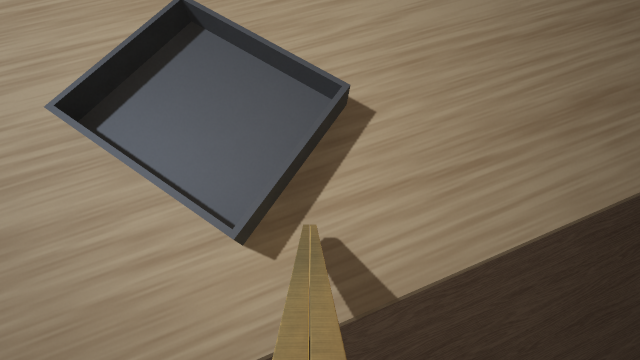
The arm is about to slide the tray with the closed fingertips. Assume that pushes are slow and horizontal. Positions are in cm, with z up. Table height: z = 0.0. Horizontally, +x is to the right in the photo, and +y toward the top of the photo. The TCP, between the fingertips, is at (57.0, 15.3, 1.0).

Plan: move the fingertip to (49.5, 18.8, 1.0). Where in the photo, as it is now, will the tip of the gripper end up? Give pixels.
(187, 176)

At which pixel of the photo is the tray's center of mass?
(210, 110)

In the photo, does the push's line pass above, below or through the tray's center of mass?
Below it

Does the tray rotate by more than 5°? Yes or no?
Yes
